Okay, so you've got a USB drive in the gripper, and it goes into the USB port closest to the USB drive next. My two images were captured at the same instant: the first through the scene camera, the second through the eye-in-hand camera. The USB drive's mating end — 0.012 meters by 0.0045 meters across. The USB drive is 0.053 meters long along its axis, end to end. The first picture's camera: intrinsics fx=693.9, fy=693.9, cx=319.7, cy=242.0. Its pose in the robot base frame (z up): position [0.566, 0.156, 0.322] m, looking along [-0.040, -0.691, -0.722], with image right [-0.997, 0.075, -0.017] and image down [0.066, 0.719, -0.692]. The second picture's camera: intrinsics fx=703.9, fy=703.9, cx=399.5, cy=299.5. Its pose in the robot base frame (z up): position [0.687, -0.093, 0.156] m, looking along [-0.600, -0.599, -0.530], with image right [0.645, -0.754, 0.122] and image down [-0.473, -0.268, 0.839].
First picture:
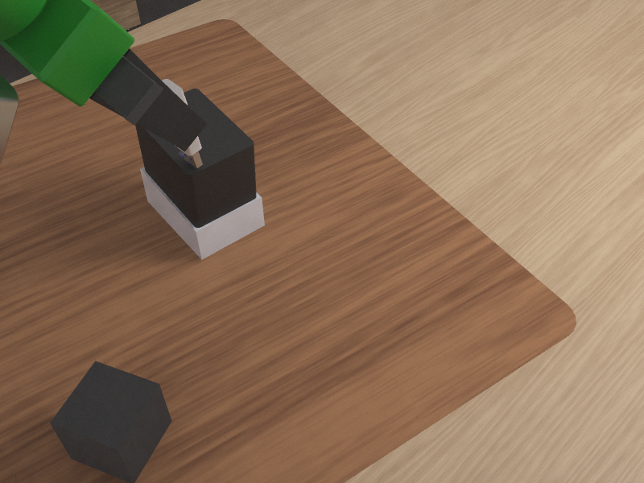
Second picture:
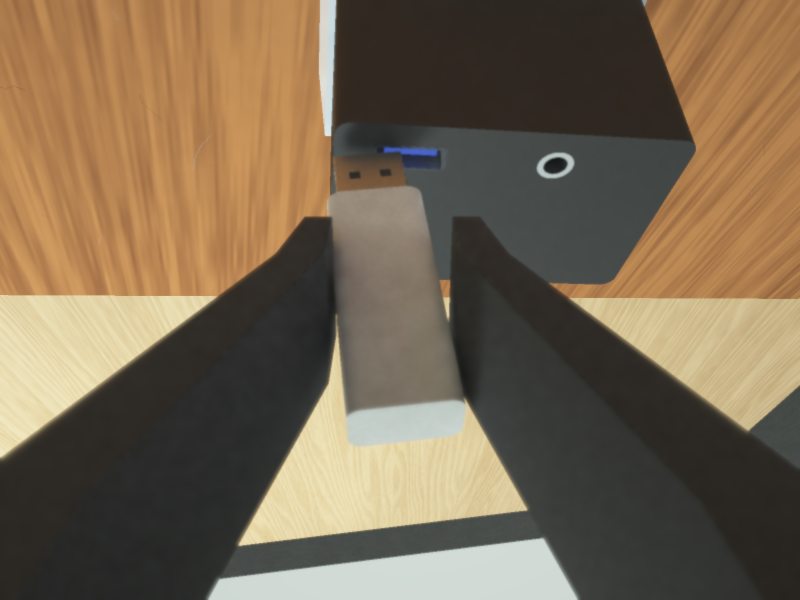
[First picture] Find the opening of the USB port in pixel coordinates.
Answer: (187, 156)

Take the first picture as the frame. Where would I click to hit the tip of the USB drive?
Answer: (193, 162)

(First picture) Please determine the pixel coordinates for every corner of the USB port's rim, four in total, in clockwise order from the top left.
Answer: (178, 152), (185, 149), (197, 161), (189, 164)

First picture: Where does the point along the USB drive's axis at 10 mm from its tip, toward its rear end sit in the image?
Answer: (189, 149)

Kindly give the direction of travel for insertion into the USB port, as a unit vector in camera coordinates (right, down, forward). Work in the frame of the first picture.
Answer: [-0.04, 0.64, 0.77]

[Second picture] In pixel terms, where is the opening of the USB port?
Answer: (410, 158)

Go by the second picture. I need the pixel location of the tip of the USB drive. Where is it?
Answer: (367, 163)

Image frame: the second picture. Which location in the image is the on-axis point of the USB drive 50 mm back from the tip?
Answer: (403, 403)

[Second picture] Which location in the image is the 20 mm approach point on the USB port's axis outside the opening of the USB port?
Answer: (415, 245)

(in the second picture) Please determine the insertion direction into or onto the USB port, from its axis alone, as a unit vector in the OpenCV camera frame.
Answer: [-0.04, -0.84, 0.54]

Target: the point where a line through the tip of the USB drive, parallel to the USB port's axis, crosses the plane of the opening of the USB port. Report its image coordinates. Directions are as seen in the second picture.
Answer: (367, 153)

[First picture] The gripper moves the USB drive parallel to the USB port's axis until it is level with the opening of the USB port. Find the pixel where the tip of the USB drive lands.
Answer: (194, 164)

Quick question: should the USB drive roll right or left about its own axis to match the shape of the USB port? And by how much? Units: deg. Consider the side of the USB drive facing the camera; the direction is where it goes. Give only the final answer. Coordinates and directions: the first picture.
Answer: left, 5.7°

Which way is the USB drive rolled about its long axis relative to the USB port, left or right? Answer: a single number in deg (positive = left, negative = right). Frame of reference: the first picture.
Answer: -5.7

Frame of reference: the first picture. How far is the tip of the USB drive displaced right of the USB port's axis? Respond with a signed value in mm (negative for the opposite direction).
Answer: 3.0

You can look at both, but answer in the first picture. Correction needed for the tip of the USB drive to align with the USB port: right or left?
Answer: left

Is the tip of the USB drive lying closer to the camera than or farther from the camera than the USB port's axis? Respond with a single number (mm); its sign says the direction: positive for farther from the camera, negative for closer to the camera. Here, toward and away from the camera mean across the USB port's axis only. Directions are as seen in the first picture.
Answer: -7.3

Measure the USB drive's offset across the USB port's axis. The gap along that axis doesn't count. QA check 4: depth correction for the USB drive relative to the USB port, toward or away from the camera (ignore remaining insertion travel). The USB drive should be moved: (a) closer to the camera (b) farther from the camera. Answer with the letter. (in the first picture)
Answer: b

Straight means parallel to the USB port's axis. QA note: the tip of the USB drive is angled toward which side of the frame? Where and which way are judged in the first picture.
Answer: Right

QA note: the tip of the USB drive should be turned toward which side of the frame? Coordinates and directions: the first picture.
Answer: Left
